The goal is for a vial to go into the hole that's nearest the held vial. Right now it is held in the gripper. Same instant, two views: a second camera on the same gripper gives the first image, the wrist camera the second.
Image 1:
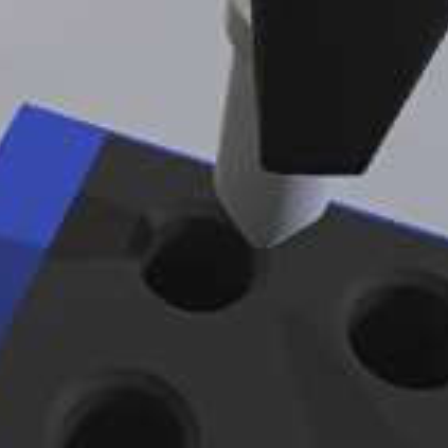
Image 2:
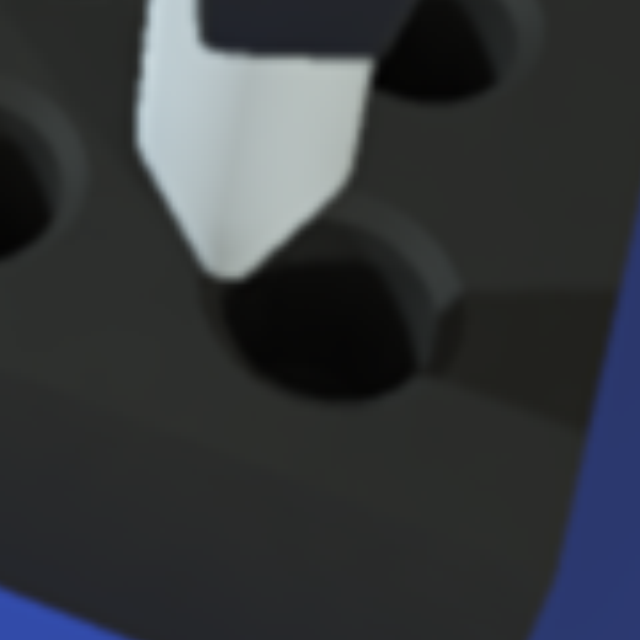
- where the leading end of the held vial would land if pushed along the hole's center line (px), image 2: (220, 292)
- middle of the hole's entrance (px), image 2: (330, 294)
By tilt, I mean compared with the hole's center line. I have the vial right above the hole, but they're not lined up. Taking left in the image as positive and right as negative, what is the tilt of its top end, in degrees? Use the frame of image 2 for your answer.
2°
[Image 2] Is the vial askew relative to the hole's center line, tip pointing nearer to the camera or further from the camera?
nearer
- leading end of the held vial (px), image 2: (226, 258)
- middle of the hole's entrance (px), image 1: (197, 255)
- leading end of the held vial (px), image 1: (260, 237)
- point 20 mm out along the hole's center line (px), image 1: (207, 164)
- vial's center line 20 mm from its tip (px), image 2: (254, 72)
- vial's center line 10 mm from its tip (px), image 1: (269, 196)
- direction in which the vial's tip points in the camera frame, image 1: [0.03, 0.66, 0.75]
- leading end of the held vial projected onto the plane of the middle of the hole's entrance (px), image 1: (257, 256)
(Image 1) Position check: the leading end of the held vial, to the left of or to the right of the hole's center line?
right
